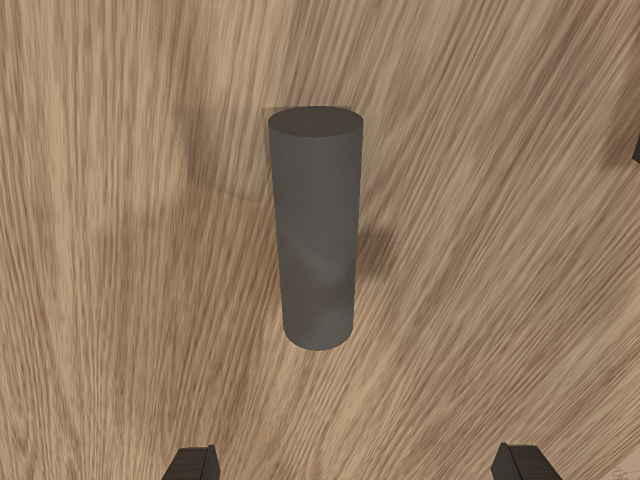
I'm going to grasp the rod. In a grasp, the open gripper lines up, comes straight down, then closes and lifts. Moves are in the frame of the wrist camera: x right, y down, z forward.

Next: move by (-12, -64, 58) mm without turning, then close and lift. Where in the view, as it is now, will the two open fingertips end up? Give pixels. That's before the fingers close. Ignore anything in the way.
(222, 227) and (406, 226)

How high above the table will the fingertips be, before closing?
32 mm

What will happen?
It slips out of the fingers as they lift.
